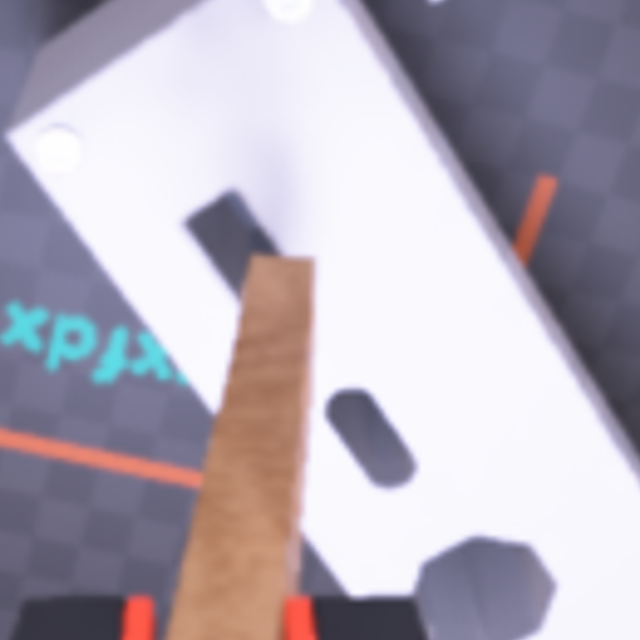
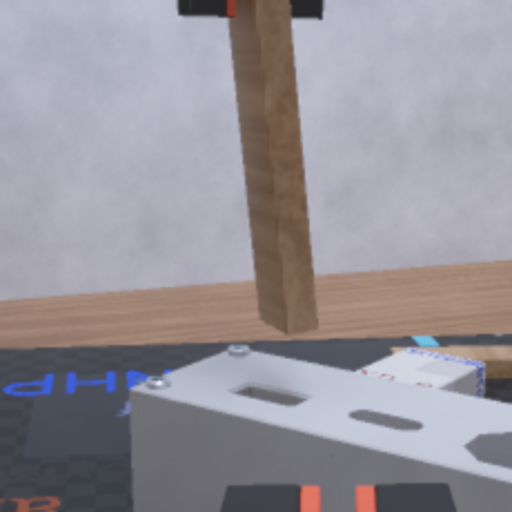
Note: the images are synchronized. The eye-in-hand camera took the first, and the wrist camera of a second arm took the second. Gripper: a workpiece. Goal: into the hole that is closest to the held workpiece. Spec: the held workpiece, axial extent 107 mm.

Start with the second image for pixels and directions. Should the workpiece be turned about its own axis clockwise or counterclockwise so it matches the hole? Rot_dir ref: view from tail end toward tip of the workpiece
Counterclockwise
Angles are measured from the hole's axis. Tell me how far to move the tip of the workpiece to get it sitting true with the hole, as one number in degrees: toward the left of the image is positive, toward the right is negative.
6.1°
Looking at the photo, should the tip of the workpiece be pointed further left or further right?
It should be pointed further left.
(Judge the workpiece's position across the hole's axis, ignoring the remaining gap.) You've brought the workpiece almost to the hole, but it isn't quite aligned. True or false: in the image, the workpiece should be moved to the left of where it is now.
True
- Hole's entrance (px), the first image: (246, 261)
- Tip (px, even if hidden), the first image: (283, 323)
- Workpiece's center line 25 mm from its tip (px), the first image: (272, 402)
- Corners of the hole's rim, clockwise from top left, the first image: (180, 223), (235, 189), (309, 297), (256, 329)
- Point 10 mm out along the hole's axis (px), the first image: (247, 288)
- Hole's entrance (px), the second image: (269, 393)
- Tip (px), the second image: (288, 324)
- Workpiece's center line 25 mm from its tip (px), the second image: (279, 232)
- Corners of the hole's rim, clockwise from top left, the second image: (229, 391), (249, 382), (310, 396), (291, 405)
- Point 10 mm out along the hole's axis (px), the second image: (270, 358)
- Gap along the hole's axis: 19 mm
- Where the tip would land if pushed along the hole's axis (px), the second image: (287, 393)
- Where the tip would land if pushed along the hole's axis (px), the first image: (278, 269)
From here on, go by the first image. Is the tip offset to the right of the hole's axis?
Yes
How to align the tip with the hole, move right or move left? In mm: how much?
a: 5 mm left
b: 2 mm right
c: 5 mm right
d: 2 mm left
a
